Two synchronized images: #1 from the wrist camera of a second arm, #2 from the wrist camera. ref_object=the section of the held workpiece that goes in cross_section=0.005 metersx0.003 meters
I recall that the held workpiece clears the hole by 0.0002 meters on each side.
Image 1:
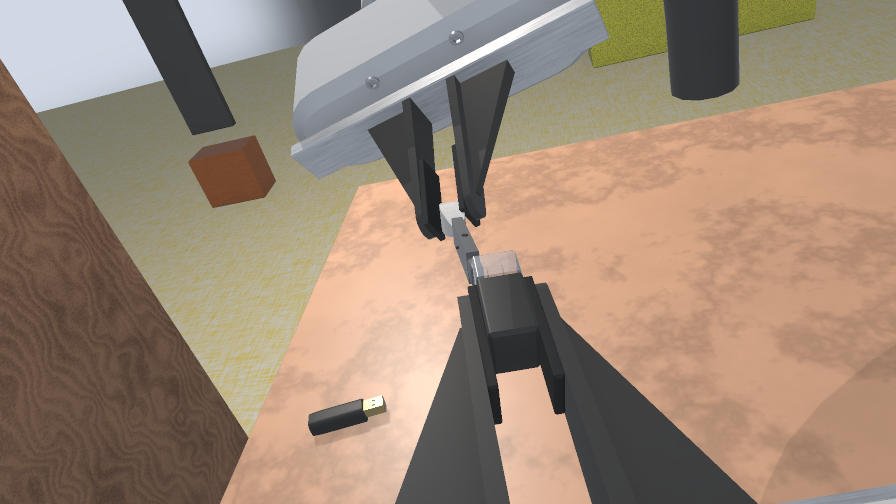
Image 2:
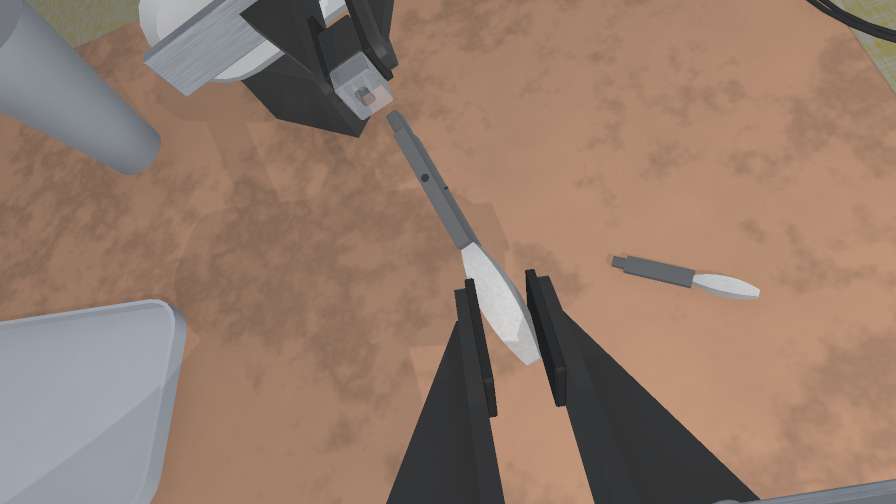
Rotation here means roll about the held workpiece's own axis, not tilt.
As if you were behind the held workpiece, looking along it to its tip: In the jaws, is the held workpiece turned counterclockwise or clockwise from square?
Counterclockwise
